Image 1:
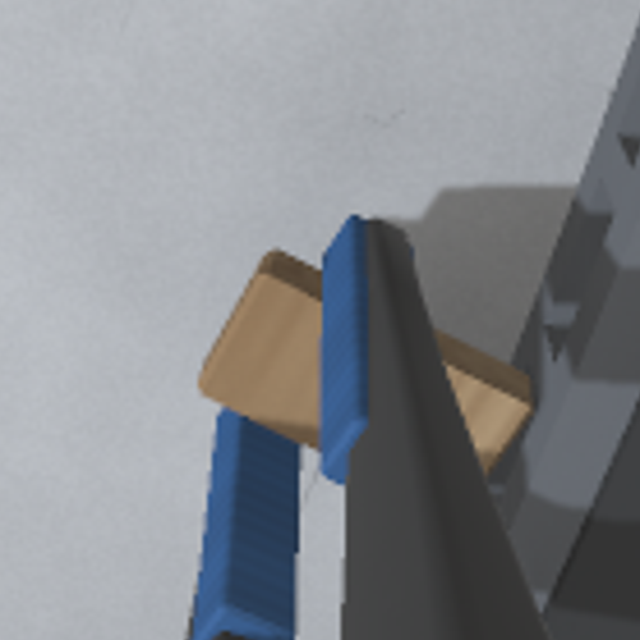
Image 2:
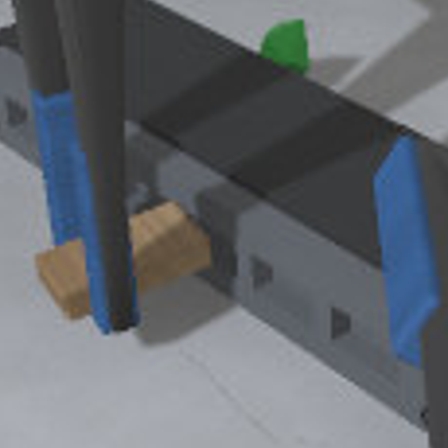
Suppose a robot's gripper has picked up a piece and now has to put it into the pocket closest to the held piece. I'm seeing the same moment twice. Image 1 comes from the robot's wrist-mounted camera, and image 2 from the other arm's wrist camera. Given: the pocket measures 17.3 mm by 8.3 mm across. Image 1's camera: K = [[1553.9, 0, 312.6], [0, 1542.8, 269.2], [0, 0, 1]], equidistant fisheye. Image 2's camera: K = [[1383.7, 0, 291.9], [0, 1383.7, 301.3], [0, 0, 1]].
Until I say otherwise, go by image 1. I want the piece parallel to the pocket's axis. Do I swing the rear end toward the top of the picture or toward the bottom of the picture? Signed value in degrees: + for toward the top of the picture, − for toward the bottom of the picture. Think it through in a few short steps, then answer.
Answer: Tip at [498, 449]
30 mm back along its center line: [231, 318]
If it were straight, that would be at [207, 385]
The difference has a component of 70.6 px toward the top of the picture
At about 10.16 px/mm, that's 70.6 / 10.16 = 6.9 mm
Its rear end leans asin(6.9 / 30) = 13° that way, so its tip points toward the bottom of the picture
=> -13
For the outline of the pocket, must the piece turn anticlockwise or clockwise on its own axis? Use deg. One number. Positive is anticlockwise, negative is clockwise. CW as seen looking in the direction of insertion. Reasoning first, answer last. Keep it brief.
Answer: Across its tip, its midline runs from [464, 497] to [532, 399]
Matched to the pocket, that would run from [464, 497] to [532, 399]
So it's rolled about 0°
=> 0
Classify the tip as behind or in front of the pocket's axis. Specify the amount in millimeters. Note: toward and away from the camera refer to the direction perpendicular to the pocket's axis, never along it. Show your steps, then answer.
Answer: Image 1: tip at [498, 449], pocket at [506, 449]
Image 2: tip at [195, 230], pocket at [208, 243]
Let g be the gap along the axis, d the offset away from image 1's camera, and s the offset downward in image 1
s ≈ 0.3 mm
In image 1 it looks 0.9 mm out along the axis: 0.96 g + 0.27 d = 0.9
In image 2 it looks -3.2 mm across the axis (down is positive): 0.99 d + 0.11 s = -3.2
Solving: g = 1.9 mm, d = -3.3 mm
=> 3.3 mm in front
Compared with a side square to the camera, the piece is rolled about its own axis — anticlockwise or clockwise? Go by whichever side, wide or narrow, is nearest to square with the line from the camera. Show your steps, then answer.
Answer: Across its tip, its midline runs from [464, 497] to [532, 399]
Square to the camera, that would run from [467, 509] to [527, 389]
So it's rolled about 28° clockwise
=> Clockwise
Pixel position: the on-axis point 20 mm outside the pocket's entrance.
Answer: [319, 408]
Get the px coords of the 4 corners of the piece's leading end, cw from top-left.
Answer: [532, 388], [533, 411], [464, 510], [464, 485]
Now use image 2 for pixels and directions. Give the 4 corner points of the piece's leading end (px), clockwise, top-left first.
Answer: [178, 204], [209, 238], [213, 257], [182, 224]
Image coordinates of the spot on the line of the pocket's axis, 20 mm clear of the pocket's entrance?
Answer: [123, 282]
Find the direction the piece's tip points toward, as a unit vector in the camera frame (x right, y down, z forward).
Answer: [0.87, -0.37, 0.32]
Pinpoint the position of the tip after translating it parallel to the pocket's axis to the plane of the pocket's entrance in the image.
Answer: [203, 227]
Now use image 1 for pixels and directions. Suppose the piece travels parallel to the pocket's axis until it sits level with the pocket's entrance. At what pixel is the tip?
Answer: [514, 453]
